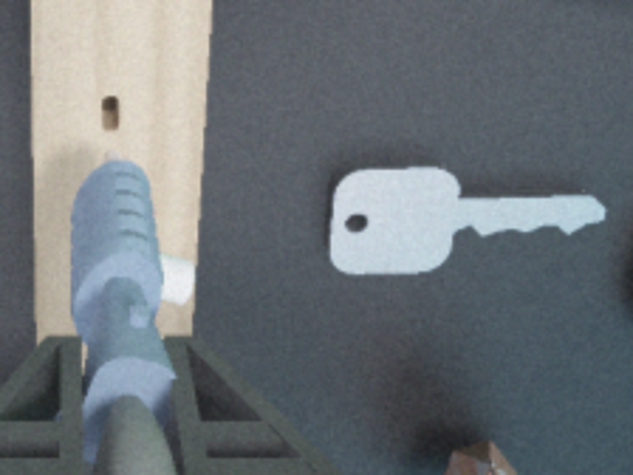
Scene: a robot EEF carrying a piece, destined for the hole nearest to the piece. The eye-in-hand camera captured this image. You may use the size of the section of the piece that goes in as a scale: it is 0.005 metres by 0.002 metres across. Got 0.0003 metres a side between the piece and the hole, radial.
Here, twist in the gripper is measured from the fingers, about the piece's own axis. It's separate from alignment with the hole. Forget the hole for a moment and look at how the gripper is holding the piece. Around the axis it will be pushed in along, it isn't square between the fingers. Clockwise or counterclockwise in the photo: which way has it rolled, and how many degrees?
clockwise, 16 degrees
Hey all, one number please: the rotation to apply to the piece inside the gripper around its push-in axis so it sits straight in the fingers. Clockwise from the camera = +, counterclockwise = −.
-16°
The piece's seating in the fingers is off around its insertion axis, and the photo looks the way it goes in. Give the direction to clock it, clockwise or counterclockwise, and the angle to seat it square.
counterclockwise, 16°
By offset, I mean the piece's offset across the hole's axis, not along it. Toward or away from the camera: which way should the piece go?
Toward the camera
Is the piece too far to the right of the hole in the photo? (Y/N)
N
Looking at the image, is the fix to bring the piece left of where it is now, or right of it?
The fix is to bring it right.
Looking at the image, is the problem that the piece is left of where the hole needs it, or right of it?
It's left of it.
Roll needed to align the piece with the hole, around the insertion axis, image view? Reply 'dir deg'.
ccw 16
